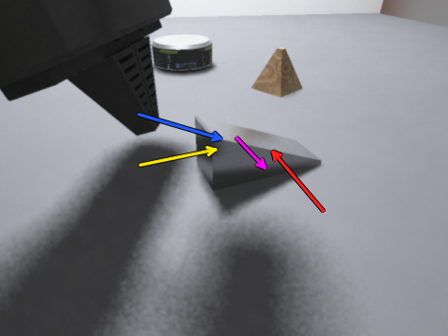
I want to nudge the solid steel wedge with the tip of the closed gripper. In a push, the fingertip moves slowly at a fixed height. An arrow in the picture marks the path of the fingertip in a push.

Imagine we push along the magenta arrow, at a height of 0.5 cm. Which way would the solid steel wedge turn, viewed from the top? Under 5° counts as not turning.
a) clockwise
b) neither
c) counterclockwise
a
